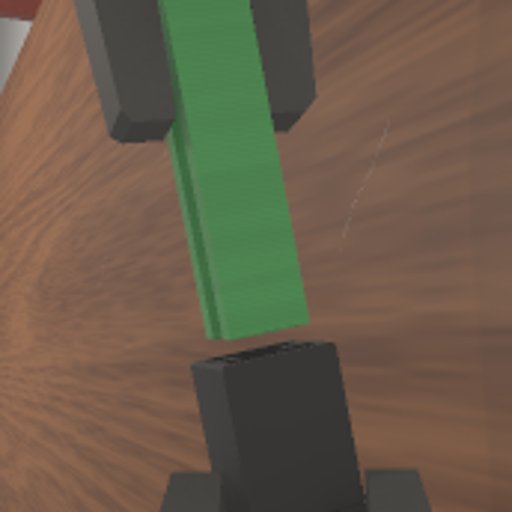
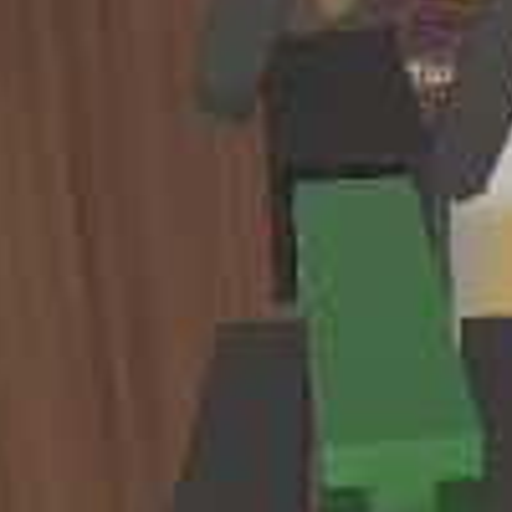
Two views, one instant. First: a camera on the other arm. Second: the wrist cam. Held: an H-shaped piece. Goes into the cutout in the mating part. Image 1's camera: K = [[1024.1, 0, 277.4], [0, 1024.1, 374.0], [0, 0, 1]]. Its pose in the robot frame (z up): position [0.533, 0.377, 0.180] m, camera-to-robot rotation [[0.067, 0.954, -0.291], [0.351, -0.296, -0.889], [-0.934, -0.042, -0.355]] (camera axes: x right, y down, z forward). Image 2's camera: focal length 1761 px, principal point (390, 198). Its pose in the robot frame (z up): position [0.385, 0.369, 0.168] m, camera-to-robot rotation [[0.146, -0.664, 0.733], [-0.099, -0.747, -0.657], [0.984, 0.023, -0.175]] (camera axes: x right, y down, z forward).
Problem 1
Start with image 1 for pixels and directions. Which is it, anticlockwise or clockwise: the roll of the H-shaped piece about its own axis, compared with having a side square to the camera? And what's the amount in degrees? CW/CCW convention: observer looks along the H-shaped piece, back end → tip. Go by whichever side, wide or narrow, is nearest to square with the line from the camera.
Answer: 18.0° anticlockwise

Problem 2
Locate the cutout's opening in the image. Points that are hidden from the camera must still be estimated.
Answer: (259, 352)

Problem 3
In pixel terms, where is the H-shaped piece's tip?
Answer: (257, 332)

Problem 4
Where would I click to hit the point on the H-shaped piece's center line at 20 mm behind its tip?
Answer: (225, 166)

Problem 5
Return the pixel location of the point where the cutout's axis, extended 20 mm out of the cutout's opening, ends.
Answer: (227, 187)

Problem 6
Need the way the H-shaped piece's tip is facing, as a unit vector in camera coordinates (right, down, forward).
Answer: [0.19, 0.98, 0.11]

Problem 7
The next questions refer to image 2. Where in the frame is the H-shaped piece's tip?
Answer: (354, 233)

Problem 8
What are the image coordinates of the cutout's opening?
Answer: (352, 226)

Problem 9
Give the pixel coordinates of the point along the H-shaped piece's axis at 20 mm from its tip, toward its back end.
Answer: (372, 337)

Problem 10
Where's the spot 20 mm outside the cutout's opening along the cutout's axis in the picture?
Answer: (371, 327)

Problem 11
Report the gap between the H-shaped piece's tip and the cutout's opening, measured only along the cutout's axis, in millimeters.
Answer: 3

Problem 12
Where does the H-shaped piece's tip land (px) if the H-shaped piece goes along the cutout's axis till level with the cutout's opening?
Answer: (352, 221)

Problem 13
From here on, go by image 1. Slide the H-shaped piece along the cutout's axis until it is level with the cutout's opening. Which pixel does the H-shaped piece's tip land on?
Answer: (261, 352)
